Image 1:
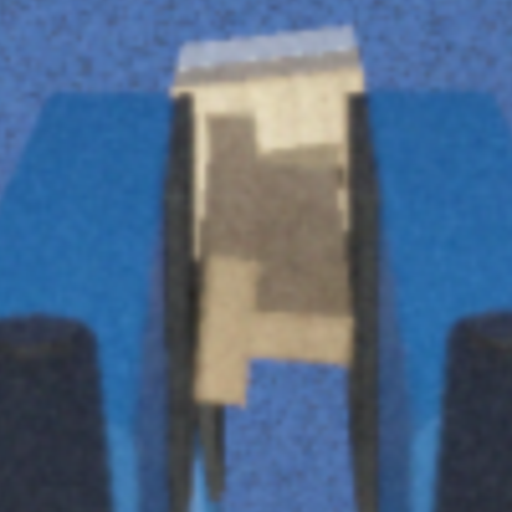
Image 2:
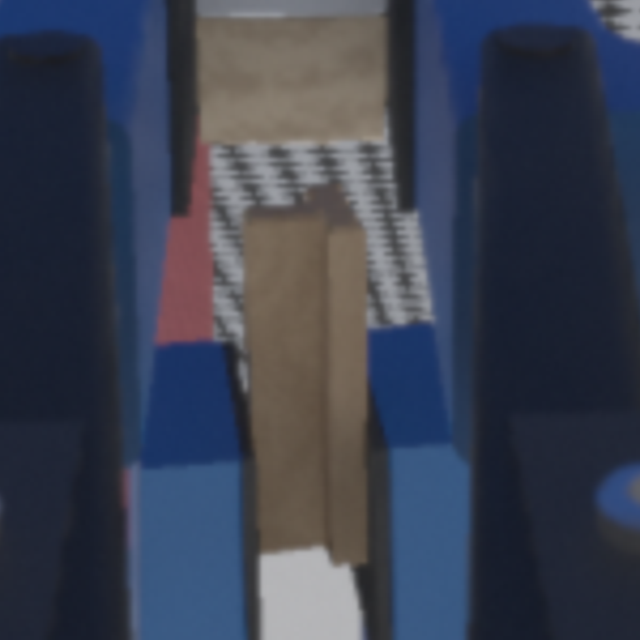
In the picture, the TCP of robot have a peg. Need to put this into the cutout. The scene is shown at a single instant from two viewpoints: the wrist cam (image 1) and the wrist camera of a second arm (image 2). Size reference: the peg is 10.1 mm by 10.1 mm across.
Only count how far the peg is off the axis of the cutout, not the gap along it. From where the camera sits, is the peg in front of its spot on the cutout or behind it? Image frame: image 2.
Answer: behind

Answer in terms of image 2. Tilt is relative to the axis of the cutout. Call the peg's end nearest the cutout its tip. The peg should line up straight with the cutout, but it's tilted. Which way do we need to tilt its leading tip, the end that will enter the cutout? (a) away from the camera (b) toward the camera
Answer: b
